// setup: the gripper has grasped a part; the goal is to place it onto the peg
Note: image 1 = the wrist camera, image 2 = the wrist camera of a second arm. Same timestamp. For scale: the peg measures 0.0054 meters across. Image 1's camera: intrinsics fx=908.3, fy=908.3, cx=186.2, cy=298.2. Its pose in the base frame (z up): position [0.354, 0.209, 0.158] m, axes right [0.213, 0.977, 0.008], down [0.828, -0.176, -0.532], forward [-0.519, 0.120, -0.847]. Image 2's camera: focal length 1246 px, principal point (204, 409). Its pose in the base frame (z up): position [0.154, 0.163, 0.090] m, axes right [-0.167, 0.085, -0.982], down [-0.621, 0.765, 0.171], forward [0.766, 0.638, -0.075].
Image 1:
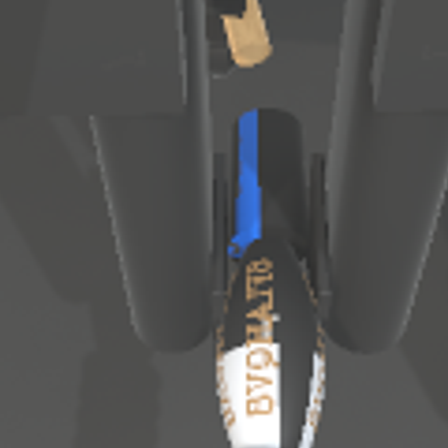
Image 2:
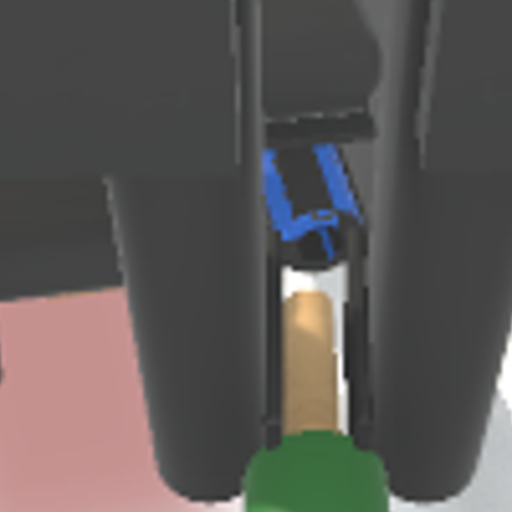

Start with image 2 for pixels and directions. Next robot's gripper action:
Tilt the part's back end 11.4 deg right and 14.8 deg away from the camera, pivoting on its leading end. Move the part 1.7 mm left and 0.5 mm away from the camera. Then push it straight on.
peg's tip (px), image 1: (252, 54)
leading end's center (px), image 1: (266, 132)
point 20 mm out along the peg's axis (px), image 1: (286, 177)
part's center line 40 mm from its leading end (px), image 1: (270, 391)
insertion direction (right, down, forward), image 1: [-0.21, -0.92, 0.33]
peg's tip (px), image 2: (308, 309)
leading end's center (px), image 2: (320, 243)
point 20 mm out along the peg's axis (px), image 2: (304, 211)
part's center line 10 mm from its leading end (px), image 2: (300, 183)
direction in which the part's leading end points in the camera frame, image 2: [0.18, 0.79, -0.58]
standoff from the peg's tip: 11.8 mm
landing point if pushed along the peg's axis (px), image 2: (324, 304)
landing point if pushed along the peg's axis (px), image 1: (247, 61)

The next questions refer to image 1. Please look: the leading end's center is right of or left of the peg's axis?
left

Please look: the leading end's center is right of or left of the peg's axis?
left
